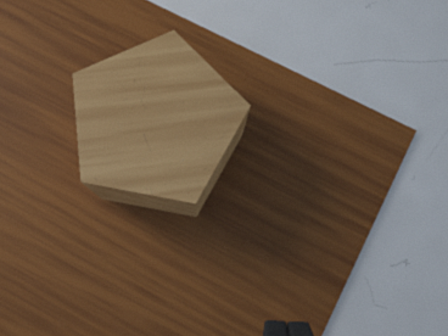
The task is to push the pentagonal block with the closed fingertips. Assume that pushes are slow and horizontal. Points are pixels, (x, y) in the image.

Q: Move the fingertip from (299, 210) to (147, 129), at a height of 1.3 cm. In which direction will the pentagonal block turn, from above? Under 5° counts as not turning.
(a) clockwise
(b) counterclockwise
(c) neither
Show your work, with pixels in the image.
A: In the image, it goes mostly left.
The center of mass is at (158, 132). Projected to the push's height, it's at (160, 136).
The push's line passes through the center of mass.
Pushing left, through the center of mass, slides it with almost no turn.
Answer: c
